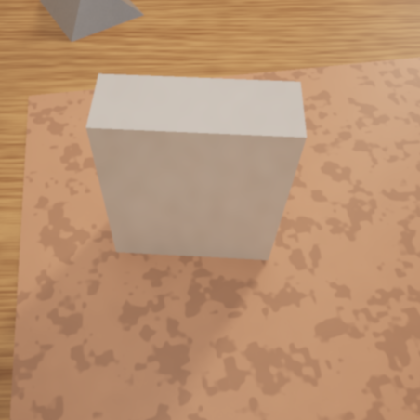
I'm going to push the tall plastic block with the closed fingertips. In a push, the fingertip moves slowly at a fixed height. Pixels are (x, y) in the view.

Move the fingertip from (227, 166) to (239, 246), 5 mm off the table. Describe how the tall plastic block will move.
It slides, and turns clockwise by about 45° (seen from above).
